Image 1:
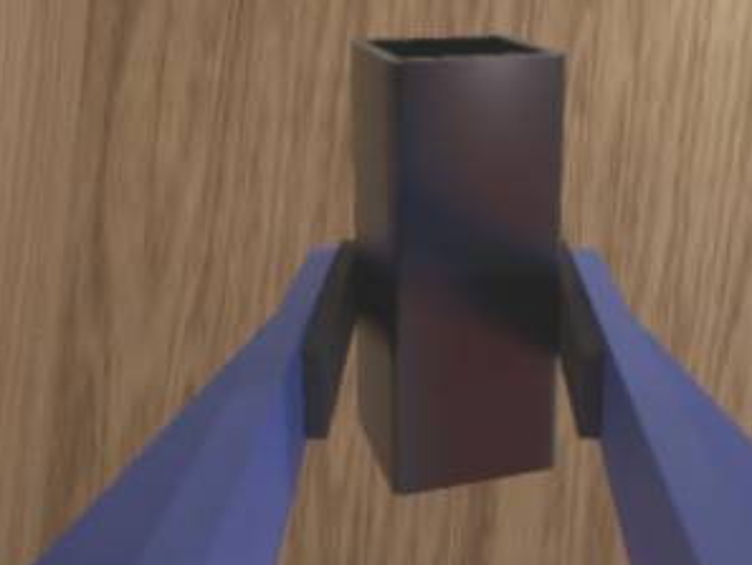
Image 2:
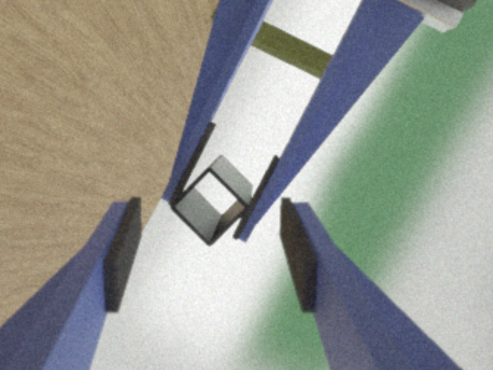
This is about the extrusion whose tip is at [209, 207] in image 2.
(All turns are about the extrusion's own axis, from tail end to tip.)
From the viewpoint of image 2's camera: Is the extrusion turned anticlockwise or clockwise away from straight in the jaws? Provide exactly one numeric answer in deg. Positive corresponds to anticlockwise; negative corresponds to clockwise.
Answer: -18
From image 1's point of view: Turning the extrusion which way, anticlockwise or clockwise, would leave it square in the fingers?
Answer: clockwise
